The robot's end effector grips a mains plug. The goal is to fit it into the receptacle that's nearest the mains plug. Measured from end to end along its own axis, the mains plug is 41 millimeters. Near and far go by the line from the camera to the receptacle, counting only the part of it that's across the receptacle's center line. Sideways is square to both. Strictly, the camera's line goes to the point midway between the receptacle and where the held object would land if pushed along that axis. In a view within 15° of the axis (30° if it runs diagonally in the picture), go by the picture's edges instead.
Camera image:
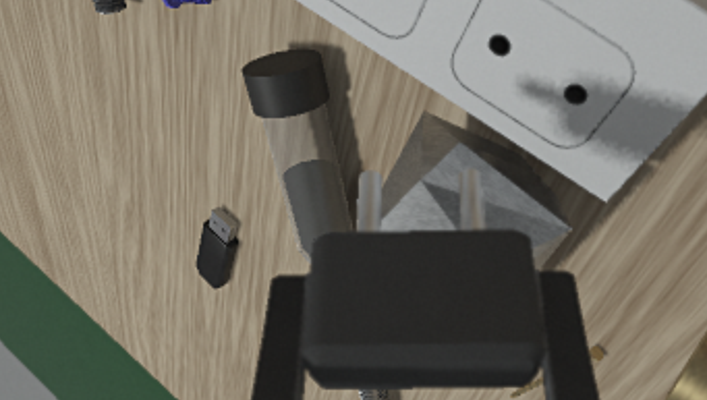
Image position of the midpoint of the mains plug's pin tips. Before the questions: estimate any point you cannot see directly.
(420, 175)
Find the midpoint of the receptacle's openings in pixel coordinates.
(537, 69)
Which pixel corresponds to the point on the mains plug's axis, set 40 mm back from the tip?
(423, 368)
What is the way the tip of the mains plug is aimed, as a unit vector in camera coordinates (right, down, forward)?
[0.00, -0.82, 0.57]
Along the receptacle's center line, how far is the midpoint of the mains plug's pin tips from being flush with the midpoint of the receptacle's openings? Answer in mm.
34.2 mm
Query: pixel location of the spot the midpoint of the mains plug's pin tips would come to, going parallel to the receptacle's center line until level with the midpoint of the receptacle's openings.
(486, 88)
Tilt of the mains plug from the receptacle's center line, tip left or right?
Left
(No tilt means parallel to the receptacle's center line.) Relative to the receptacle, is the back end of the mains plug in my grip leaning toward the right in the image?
Yes
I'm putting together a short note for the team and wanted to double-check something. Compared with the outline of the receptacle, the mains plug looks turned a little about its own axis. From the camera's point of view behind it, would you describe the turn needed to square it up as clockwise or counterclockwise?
Clockwise
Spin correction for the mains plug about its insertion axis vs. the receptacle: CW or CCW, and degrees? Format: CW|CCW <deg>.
CW 21
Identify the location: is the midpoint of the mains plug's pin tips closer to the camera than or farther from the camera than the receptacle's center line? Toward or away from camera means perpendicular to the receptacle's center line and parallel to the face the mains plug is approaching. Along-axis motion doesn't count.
Farther
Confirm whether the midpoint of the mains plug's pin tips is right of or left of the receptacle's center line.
Left
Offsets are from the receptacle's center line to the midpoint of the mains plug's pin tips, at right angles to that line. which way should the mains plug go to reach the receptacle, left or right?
right
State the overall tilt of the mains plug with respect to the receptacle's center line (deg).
28°
